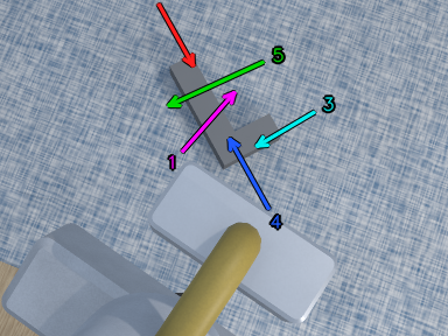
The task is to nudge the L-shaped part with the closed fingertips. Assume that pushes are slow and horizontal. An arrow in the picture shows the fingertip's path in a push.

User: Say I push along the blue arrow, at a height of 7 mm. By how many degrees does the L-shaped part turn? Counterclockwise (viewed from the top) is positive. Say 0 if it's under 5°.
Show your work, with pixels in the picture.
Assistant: The push goes from (268, 208) to (230, 139).
In the picture, it goes mostly up.
The center of mass is at (220, 118).
The push's line passes through the center of mass.
Pushing up, through the center of mass, slides it with almost no turn.
Answer: 0
